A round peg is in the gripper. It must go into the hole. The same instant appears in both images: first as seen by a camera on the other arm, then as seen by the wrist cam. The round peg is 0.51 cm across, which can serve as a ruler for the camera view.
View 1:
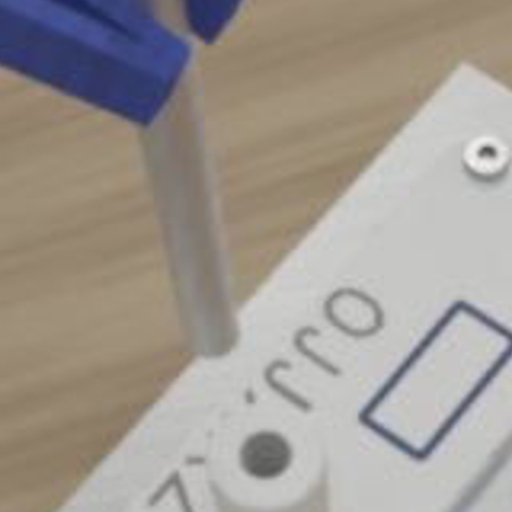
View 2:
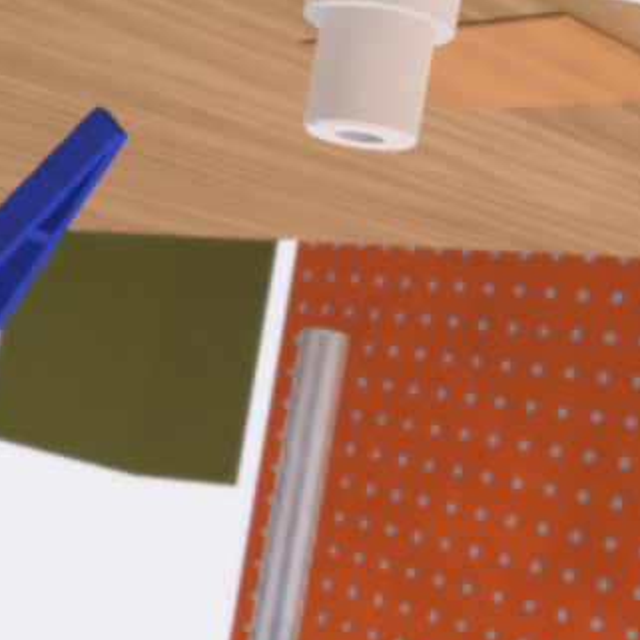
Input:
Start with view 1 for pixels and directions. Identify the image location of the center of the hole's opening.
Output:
[265, 454]
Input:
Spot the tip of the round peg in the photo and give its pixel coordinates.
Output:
[213, 336]
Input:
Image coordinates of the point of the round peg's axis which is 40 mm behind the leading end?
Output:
[151, 32]
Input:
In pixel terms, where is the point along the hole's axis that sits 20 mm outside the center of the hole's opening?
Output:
[249, 358]
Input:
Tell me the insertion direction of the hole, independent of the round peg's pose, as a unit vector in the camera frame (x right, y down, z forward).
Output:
[0.04, 0.35, 0.94]
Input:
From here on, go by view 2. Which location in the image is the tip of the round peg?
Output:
[325, 330]
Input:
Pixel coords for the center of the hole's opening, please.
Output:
[359, 137]
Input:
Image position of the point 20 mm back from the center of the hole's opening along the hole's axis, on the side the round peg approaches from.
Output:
[328, 319]
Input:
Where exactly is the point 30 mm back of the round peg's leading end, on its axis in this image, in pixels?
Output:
[278, 609]
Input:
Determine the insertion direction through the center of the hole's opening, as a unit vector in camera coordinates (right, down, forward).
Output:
[0.17, -0.99, -0.01]
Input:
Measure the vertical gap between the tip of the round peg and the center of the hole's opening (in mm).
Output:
21 mm
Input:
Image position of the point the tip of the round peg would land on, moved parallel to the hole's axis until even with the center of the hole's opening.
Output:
[360, 130]
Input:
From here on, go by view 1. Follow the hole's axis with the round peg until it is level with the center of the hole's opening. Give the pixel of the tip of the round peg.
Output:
[234, 442]
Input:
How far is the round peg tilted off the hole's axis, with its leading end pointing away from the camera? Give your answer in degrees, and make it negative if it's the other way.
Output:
0
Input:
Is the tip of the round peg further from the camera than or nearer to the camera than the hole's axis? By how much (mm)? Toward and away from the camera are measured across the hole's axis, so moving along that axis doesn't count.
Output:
further, 2 mm
